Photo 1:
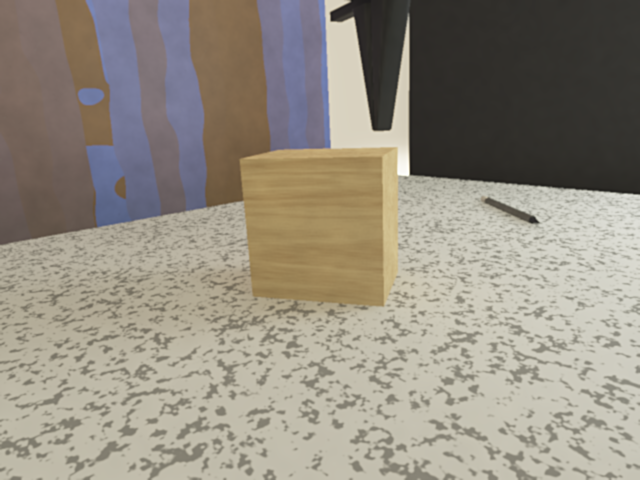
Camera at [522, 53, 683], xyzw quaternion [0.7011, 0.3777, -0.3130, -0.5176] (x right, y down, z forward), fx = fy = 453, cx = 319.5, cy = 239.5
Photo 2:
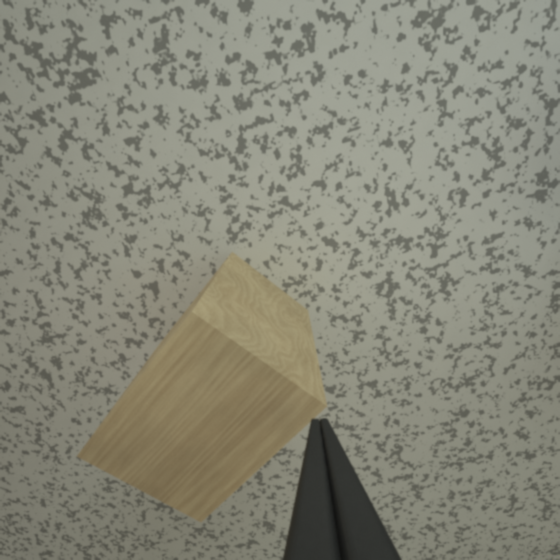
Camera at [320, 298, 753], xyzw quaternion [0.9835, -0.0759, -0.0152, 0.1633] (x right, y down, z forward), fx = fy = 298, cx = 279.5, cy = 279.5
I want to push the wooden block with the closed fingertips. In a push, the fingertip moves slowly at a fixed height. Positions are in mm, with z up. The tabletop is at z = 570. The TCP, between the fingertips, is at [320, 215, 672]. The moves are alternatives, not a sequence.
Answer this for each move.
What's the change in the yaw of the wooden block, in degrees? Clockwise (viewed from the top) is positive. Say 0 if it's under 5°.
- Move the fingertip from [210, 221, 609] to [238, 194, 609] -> -27
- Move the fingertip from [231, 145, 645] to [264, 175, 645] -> -12
